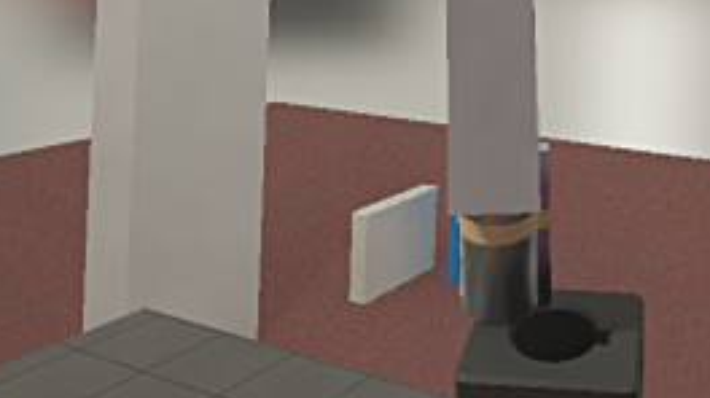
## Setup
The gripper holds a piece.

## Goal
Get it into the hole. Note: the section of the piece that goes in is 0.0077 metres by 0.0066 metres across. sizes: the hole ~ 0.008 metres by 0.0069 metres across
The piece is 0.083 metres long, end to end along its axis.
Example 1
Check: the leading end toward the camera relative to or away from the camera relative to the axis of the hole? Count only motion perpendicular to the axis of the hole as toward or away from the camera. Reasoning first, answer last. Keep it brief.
Leading end at (500, 301), hole at (555, 330)
Gap along the axis ≈ 0.2 mm
Pushed straight in, it lands at (500, 303)
Its miss has a component of 30.5 px away from the camera
Scale that way ≈ 7.43 px/mm
Offset = 30.5 / 7.43 = 4.1 mm
Answer: Away
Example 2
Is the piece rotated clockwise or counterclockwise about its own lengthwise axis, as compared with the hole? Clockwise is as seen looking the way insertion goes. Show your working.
Across its leading end, its midline runs from (456, 303) to (544, 300)
Matched to the hole, that would run from (457, 299) to (544, 304)
So it's rolled about 9° counterclockwise
Answer: Counterclockwise
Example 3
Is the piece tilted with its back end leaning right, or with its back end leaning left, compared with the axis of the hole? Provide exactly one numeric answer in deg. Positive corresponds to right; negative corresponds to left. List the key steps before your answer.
Leading end at (500, 301)
20 mm back along its center line: (495, 83)
If it were straight, that would be at (495, 83)
The difference has a component of 0.0 px right
At about 12.2 px/mm, that's 0.0 / 12.2 = 0.0 mm
Its back end leans asin(0.0 / 20) = 0° that way
Answer: 0
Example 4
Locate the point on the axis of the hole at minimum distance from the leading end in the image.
(555, 329)
